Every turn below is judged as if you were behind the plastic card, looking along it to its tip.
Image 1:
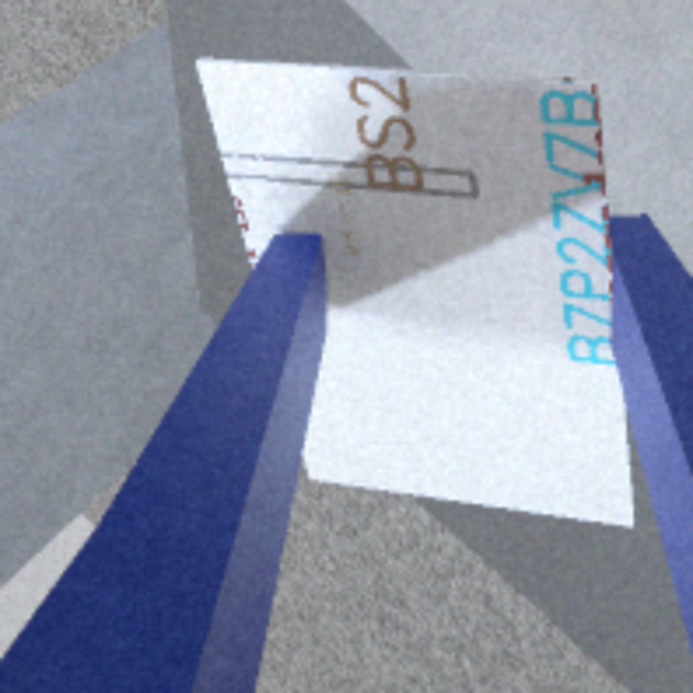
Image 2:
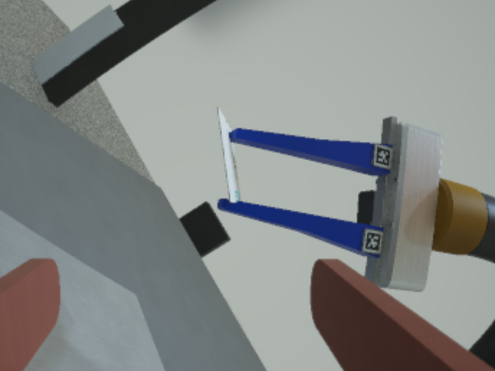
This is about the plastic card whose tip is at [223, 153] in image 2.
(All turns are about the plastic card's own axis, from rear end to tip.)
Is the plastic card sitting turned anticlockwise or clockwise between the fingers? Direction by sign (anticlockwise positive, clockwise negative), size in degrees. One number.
-15.7
